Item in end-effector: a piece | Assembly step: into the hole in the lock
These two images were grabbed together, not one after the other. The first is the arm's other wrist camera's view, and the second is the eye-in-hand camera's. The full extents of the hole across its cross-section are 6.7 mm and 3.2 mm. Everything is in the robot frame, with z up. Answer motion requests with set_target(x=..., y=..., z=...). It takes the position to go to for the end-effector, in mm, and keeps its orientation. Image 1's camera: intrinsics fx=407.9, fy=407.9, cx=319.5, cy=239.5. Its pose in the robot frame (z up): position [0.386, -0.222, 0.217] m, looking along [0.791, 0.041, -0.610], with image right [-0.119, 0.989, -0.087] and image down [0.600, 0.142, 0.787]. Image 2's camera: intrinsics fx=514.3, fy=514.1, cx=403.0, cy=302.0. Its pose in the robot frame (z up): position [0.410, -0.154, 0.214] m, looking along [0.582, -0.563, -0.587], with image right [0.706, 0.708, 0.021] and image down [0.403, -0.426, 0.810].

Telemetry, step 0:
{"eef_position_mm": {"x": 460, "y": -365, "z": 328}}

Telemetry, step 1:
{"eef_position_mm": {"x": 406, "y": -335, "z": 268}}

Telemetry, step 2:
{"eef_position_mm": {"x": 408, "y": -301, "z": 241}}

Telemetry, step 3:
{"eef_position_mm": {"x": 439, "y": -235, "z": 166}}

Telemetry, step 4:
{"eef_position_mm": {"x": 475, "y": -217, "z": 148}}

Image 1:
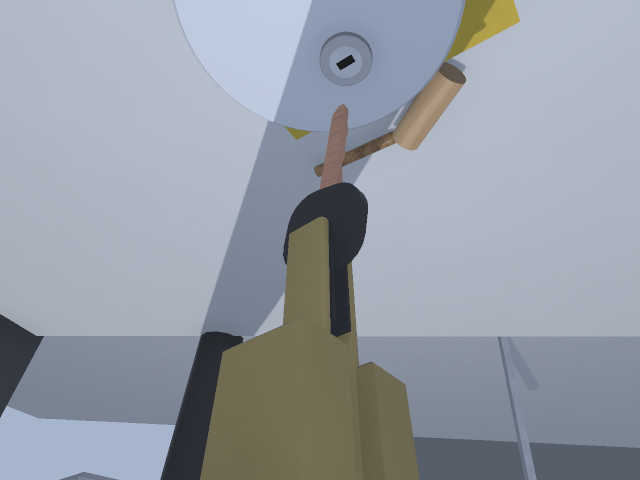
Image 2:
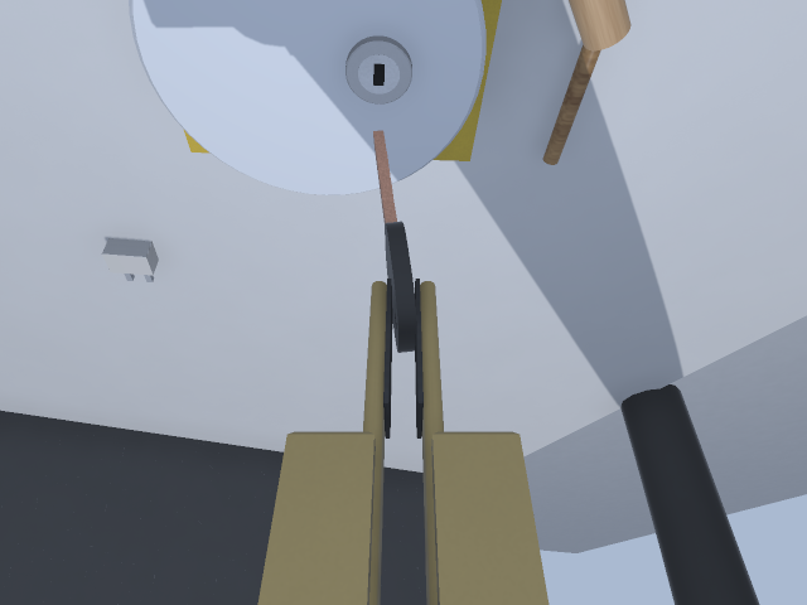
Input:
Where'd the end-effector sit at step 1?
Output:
{"x": 406, "y": -335, "z": 268}
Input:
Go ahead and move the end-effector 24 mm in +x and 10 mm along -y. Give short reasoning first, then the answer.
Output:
Now at {"x": 475, "y": -217, "z": 148}
Move by {"x": 24, "y": -10, "z": 0}
x: 475 + 24 = 499
y: -217 - 10 = -227
z: 148 + 0 = 148
Final answer: set_target(x=499, y=-227, z=148)
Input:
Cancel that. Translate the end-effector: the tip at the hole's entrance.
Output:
set_target(x=476, y=-218, z=119)
